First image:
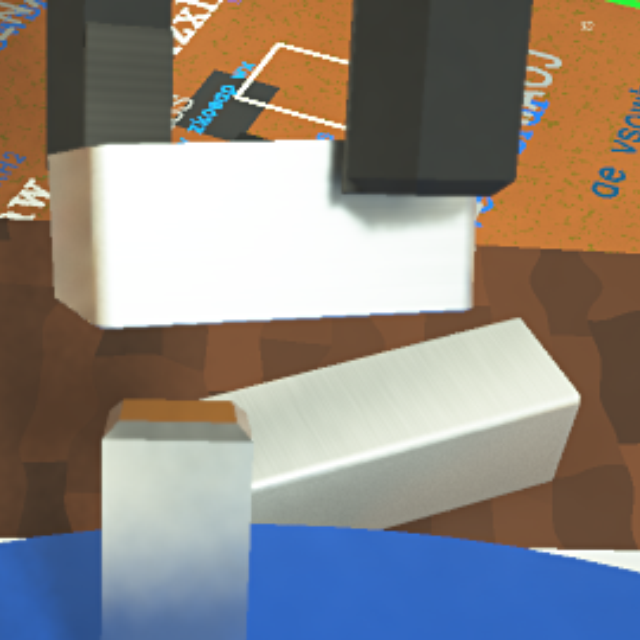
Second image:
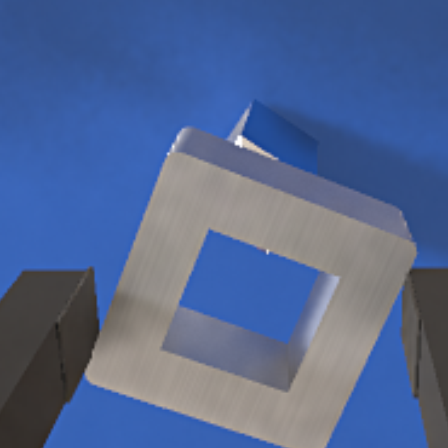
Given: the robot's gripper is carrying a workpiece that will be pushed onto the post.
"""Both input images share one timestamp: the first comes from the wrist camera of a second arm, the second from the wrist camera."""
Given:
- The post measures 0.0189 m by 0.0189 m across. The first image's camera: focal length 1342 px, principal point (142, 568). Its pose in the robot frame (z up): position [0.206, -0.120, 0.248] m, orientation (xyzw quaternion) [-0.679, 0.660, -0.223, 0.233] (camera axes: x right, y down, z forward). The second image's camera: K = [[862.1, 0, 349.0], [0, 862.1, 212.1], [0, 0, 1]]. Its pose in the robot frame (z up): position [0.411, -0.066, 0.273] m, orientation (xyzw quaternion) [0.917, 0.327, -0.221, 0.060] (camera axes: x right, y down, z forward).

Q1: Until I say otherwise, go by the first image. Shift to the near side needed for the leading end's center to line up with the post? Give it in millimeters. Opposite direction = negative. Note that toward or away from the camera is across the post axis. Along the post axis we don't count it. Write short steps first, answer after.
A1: The first image: leading end at (244, 303), post at (178, 410)
The second image: leading end at (253, 271), post at (253, 199)
Let g be the gap along the axis, d the offset away from the first image's camera, and s the offset to the right in the first image
s ≈ 8.2 mm
In the first image it looks 14.2 mm out along the axis: 0.98 g + 0.19 d = 14.2
In the second image it looks 3.5 mm across the axis (right is positive): 0.93 d - 0.36 s = 3.5
Solving: g = 13.1 mm, d = 6.9 mm
=> 6.9
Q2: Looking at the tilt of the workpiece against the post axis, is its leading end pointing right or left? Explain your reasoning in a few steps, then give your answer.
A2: Leading end at (244, 303)
10 mm back along its center line: (243, 225)
If it were straight, that would be at (246, 225)
The difference has a component of 3.4 px left
At about 7.69 px/mm, that's 3.4 / 7.69 = 0.4 mm
Its back end leans asin(0.4 / 10) = 2° that way, so its leading end points right
=> Right
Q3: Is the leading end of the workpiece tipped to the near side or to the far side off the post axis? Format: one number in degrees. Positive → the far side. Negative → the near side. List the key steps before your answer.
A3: If it were straight, the workpiece would be seen about 84° from end-on
It's seen about 85° from end-on
Its back end leans 85 - 84 = 1° to the far side, so its leading end points to the near side
=> -1
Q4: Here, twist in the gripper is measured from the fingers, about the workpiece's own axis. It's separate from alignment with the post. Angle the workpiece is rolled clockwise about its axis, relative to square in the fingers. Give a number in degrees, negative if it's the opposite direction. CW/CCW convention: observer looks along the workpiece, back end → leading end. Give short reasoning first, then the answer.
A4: Across its leading end, its midline runs from (72, 311) to (408, 296)
Square in the fingers, that would run from (95, 317) to (374, 291)
So it's rolled about 23° clockwise
=> 23
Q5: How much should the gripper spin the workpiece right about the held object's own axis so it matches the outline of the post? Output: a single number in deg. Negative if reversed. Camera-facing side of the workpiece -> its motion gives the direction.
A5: -12
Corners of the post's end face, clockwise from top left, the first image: (123, 399), (233, 401), (237, 423), (119, 420)
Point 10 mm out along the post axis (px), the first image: (180, 333)
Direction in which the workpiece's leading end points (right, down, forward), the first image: [0.03, 0.96, 0.28]
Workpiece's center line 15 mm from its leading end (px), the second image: (250, 302)
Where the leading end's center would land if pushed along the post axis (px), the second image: (258, 247)
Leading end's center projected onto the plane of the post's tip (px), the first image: (240, 402)
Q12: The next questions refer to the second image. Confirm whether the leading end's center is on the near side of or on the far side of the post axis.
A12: Far side
